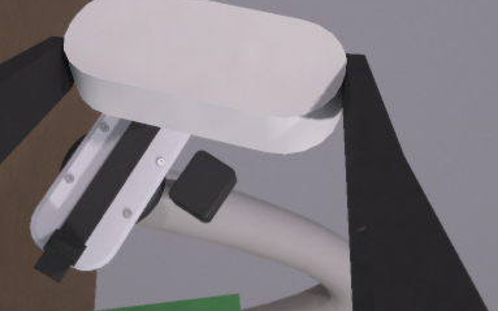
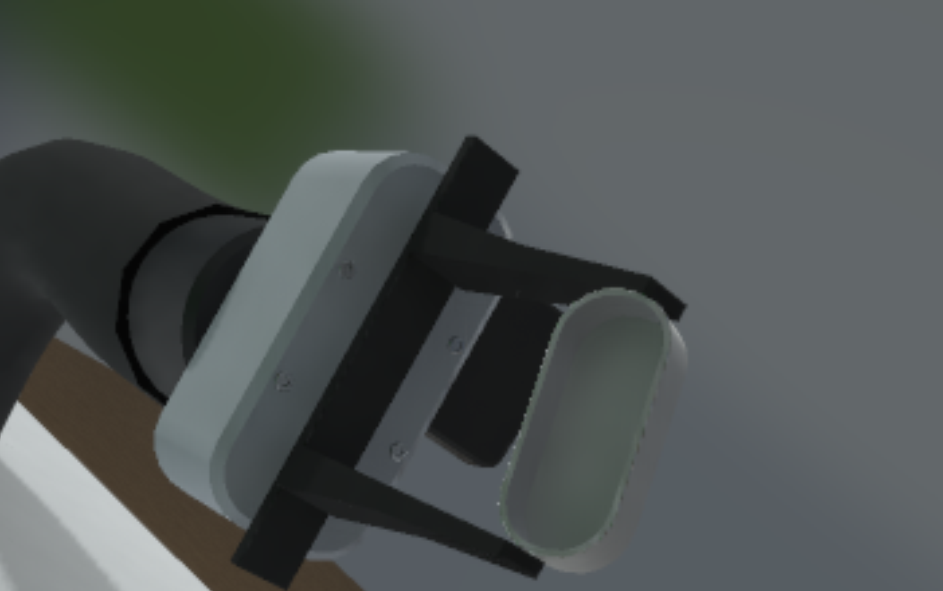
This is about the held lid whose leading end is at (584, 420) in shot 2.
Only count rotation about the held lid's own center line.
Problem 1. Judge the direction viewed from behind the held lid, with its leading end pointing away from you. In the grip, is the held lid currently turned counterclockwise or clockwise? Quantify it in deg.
12° clockwise

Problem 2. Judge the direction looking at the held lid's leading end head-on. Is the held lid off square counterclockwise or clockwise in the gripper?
counterclockwise
